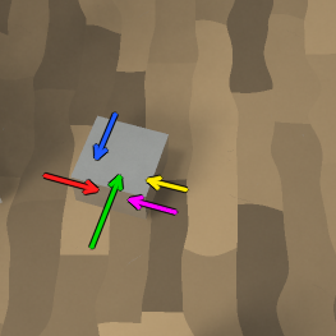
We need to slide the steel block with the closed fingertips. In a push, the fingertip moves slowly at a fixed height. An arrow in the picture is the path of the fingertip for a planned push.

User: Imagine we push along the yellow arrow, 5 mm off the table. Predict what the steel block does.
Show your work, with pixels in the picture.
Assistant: The push goes from [186, 189] to [149, 180].
In the picture, it goes mostly left.
The center of mass is at [121, 167]. Projected to the push's height, it's at [122, 175].
The push's line passes through the center of mass.
Pushing left, through the center of mass, slides it with almost no turn.
Answer: It slides along with almost no turn.
